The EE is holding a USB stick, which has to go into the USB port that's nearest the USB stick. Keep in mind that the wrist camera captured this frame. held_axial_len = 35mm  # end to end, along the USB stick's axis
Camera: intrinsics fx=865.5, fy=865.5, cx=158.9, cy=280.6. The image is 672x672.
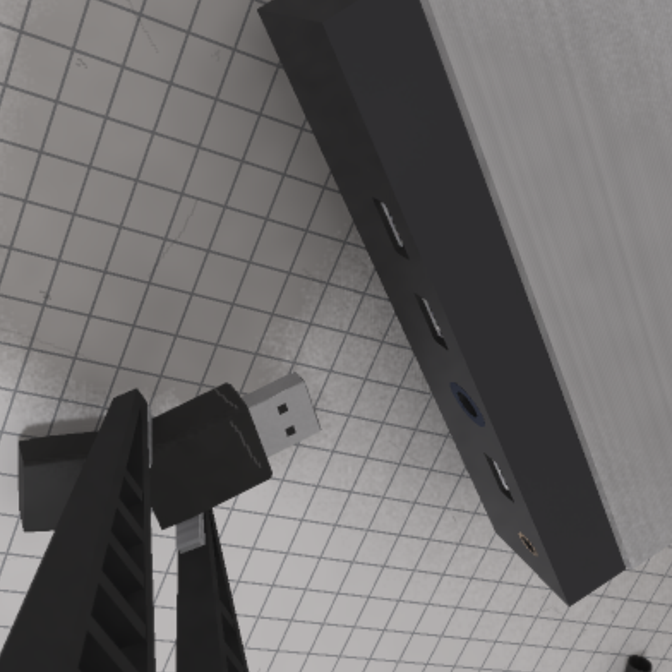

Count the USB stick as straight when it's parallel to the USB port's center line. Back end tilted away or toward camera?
toward

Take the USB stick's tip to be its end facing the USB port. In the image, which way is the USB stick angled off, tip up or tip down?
Tip down
